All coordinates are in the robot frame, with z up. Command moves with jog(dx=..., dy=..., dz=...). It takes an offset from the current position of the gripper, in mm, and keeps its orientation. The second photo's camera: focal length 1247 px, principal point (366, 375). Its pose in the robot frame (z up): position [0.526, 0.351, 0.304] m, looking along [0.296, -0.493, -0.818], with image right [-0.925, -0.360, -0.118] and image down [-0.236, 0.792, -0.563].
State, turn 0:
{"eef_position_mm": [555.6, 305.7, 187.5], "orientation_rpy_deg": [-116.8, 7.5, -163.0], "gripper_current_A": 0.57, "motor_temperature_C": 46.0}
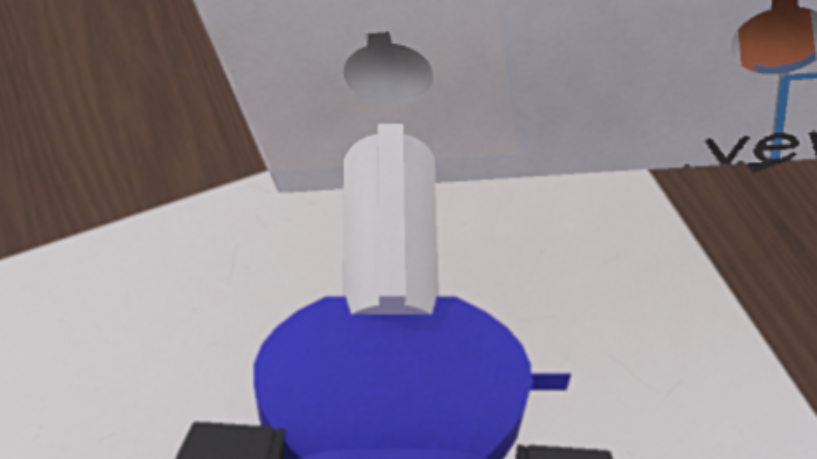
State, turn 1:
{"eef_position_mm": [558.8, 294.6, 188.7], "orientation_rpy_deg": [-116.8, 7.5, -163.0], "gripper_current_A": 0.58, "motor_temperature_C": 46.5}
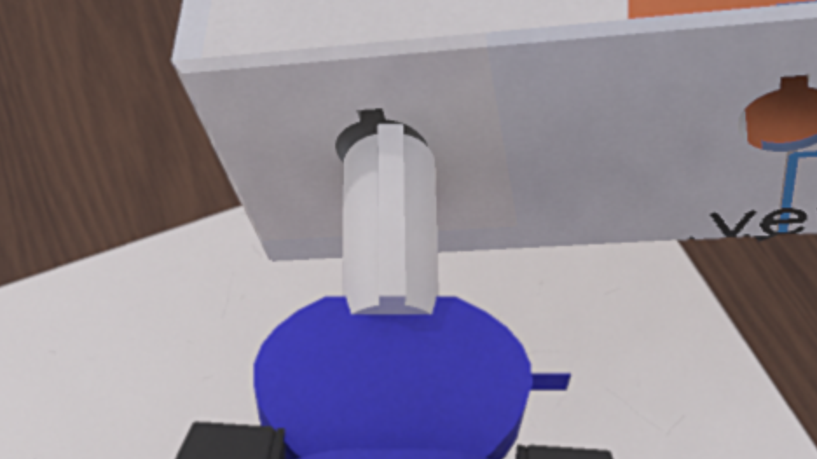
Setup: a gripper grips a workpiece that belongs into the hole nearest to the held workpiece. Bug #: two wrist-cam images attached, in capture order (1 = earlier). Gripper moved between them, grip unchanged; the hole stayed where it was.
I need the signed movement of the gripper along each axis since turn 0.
[3.2, -11.1, 1.2]
